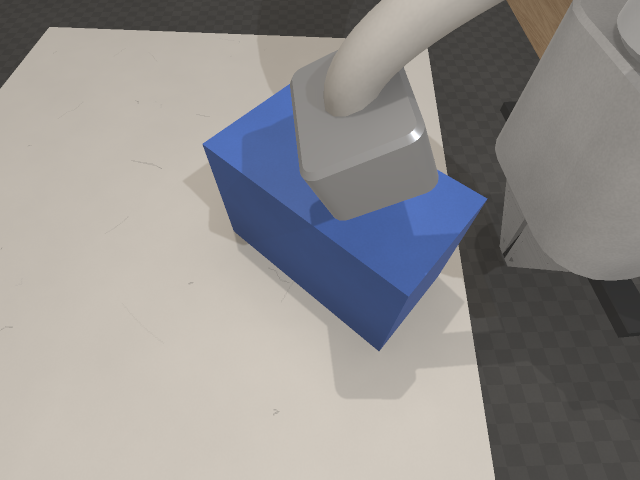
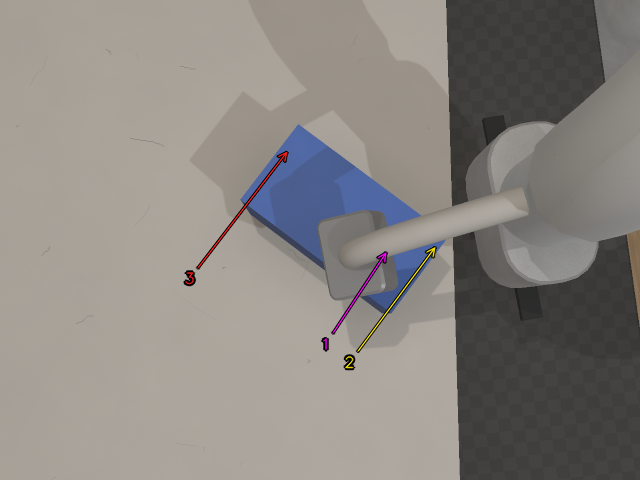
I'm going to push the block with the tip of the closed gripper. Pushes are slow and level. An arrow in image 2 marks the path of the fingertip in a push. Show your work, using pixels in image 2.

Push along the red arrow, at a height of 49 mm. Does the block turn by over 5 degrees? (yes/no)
Center of mass: (342, 224)
Path: (197, 267) to (286, 152)
Looking along the push, its line passes 53 mm left of the center of mass.
Pushing on the left turns it clockwise.
Answer: yes
